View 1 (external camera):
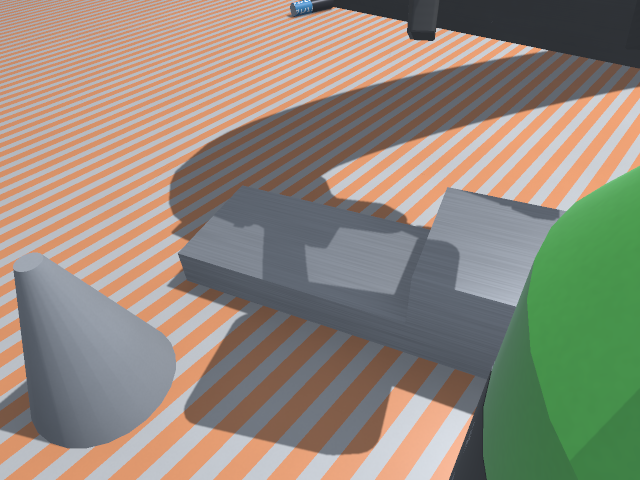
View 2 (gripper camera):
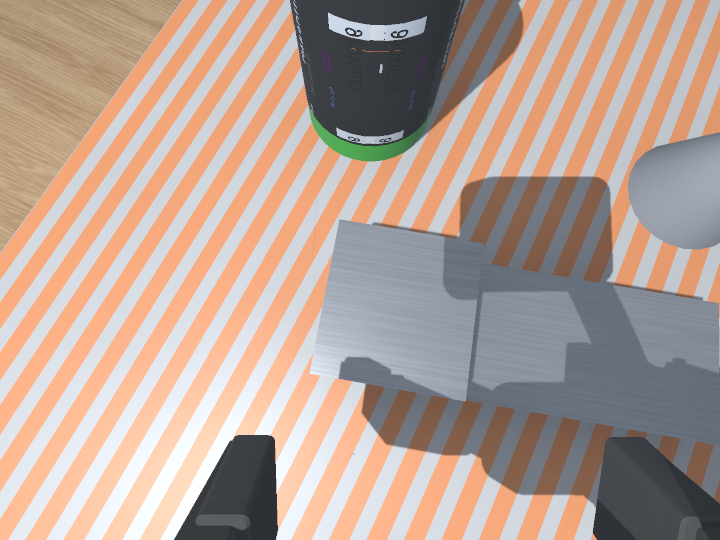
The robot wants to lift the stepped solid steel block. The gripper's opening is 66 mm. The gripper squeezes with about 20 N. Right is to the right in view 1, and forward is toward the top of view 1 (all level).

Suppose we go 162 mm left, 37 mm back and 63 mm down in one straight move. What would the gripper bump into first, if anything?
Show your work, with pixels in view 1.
Path of the gripper's tip: (531, 41) to (99, 258)
Height above the table: 98 mm to 35 mm
Nothing is in the way.
Answer: Nothing
